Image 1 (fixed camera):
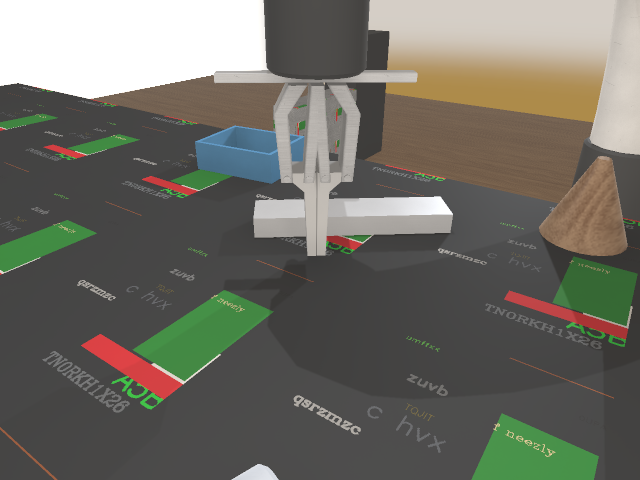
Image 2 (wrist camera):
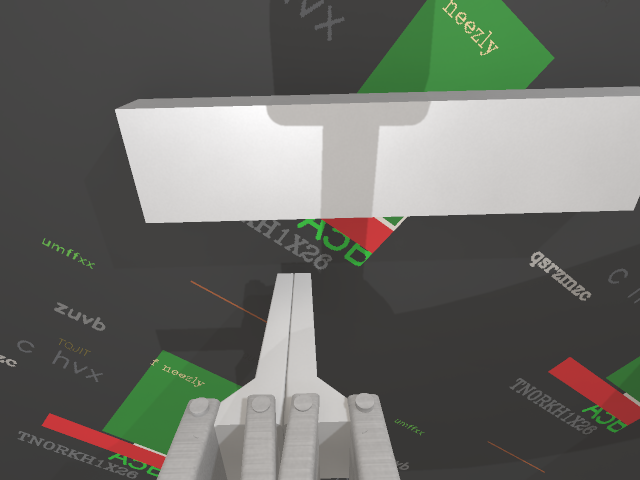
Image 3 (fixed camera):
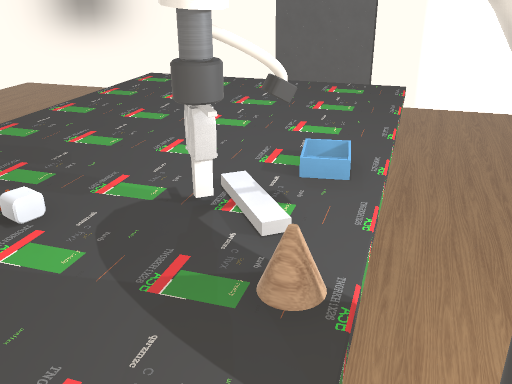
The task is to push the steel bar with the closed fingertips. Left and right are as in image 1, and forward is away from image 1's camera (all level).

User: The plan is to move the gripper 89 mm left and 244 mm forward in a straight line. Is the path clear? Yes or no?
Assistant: No
